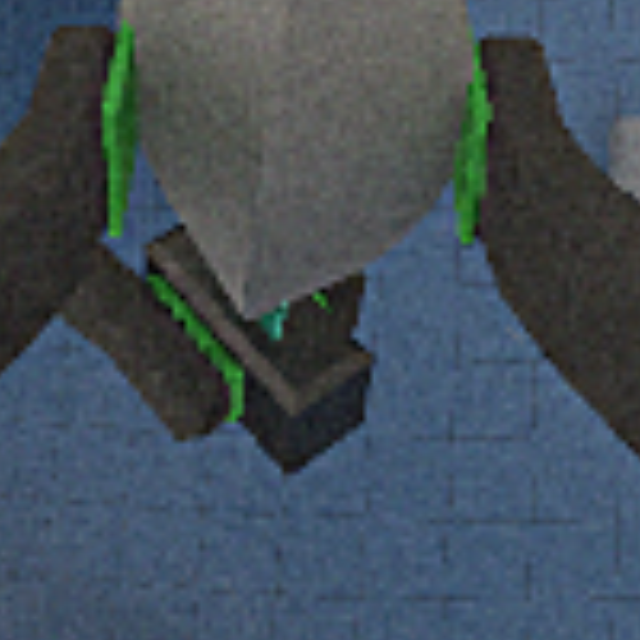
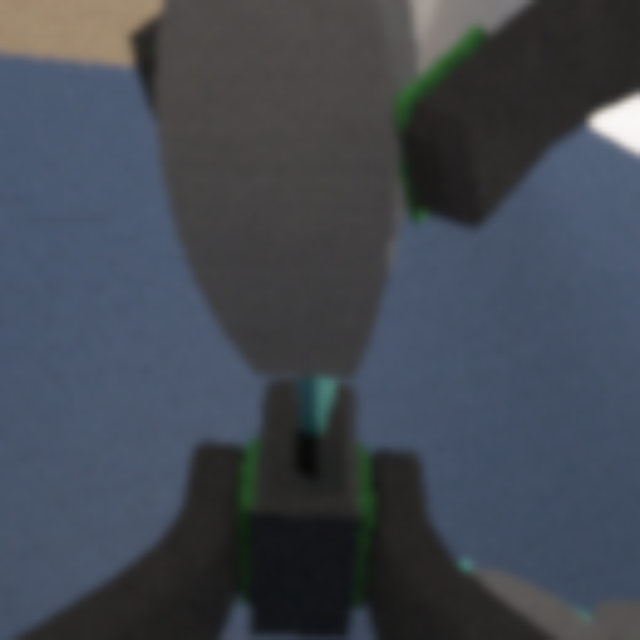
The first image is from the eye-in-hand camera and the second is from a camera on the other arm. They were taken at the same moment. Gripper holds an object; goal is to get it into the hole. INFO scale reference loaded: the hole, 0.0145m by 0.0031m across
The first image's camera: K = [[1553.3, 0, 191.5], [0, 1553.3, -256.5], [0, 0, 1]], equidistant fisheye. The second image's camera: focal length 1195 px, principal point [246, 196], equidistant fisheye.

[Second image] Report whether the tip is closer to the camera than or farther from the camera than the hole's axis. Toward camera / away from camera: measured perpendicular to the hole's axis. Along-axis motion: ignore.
farther
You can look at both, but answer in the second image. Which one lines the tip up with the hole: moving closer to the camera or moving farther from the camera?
closer
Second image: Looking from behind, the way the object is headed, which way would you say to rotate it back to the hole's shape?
Counterclockwise.
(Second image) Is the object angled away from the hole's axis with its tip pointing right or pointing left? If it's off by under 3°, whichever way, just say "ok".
right
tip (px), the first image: [256, 298]
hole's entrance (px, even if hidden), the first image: [239, 274]
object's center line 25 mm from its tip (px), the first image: [274, 181]
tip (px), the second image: [317, 410]
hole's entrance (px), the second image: [305, 448]
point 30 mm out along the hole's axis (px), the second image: [315, 232]
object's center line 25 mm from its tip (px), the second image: [307, 234]
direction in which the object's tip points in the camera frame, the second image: [0.08, 0.93, 0.35]
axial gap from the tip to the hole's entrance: 2.7 mm
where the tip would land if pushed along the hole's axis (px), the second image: [316, 427]
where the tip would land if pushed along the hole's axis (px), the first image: [256, 308]
